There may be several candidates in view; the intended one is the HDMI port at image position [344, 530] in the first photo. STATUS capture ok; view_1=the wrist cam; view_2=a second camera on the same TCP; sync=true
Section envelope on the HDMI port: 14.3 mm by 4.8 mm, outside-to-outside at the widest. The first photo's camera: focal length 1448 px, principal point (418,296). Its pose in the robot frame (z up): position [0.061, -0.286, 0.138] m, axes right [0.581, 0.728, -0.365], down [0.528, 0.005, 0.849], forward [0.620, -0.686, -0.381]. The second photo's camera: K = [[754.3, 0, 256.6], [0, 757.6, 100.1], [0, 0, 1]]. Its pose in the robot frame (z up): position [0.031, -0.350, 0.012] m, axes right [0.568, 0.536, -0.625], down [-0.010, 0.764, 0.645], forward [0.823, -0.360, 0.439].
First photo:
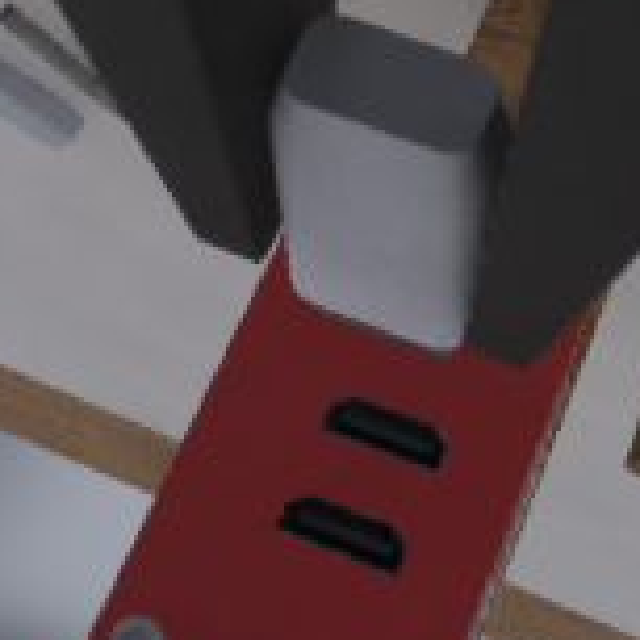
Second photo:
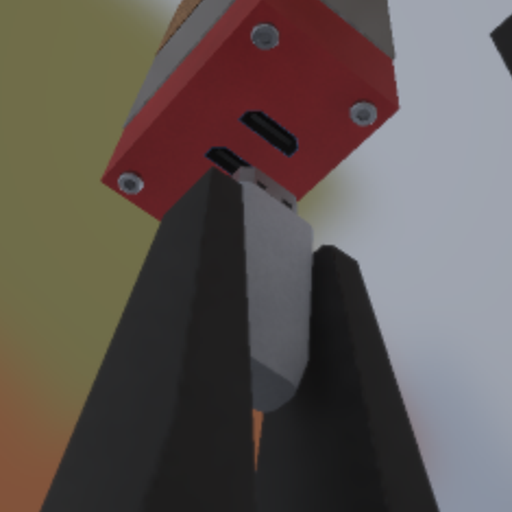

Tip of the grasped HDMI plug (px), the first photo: (390,319)
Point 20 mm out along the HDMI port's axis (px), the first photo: (338,479)
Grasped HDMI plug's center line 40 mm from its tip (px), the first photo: (391,113)
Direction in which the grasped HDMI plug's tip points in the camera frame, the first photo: [-0.02, 0.40, 0.92]
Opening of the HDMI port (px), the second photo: (236,166)
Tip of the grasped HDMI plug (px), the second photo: (268,188)
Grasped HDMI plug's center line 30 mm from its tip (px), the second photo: (253,302)
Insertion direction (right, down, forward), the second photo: [0.09, -0.50, 0.86]
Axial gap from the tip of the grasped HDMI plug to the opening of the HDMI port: 25.1 mm
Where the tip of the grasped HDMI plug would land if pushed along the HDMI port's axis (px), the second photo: (277,119)
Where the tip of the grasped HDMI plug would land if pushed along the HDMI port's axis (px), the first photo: (389,402)
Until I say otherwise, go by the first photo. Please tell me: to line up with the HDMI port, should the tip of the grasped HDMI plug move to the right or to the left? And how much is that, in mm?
Left, 5.8 mm
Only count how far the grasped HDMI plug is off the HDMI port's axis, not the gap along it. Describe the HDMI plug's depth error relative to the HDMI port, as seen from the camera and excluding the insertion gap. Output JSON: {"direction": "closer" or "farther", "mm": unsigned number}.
{"direction": "farther", "mm": 14.9}
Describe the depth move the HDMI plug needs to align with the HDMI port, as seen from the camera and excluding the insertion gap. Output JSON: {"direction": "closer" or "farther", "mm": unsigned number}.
{"direction": "closer", "mm": 14.9}
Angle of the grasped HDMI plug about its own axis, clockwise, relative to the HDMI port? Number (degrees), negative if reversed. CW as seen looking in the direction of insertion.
0
